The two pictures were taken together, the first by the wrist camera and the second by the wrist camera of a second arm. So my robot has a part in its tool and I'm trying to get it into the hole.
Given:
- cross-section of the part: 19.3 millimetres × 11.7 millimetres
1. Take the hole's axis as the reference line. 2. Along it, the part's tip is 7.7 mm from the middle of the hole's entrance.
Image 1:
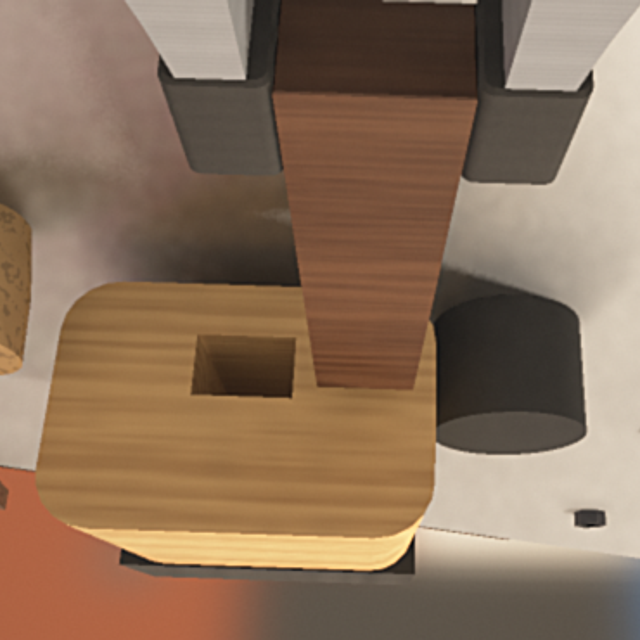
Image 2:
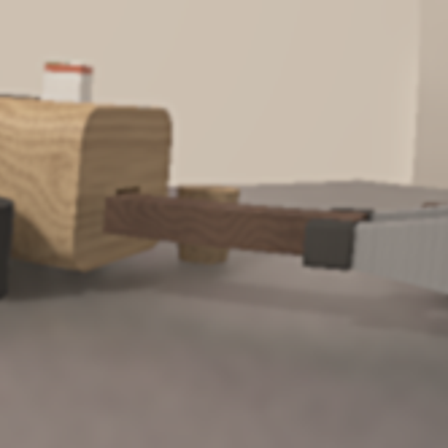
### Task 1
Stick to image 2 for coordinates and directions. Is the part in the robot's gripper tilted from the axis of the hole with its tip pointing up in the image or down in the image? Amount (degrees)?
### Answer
0.0 degrees
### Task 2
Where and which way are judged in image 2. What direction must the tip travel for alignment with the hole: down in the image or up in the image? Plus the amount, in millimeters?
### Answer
2 mm up
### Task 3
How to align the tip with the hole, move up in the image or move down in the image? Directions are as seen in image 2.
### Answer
up
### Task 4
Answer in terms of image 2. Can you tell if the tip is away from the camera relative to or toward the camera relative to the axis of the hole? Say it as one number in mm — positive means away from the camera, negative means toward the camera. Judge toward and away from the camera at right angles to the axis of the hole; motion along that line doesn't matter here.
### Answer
-26
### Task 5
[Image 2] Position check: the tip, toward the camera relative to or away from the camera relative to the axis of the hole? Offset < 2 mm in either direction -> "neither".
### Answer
toward
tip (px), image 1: [366, 361]
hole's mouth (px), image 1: [244, 365]
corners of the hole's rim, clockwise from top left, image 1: [197, 334], [296, 337], [292, 398], [190, 394]
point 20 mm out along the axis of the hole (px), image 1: [228, 326]
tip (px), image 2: [116, 212]
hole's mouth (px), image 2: [126, 206]
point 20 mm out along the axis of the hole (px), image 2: [179, 212]
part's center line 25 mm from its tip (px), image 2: [188, 220]
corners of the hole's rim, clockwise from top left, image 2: [116, 189], [140, 185], [137, 222], [112, 229]
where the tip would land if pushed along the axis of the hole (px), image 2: [95, 209]
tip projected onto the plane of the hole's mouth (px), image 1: [365, 375]
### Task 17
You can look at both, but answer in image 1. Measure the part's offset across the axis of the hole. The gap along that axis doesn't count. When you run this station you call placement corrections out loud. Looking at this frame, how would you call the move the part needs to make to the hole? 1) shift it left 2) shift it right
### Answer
1
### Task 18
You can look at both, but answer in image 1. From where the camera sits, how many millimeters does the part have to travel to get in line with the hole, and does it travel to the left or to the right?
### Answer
25 mm, to the left
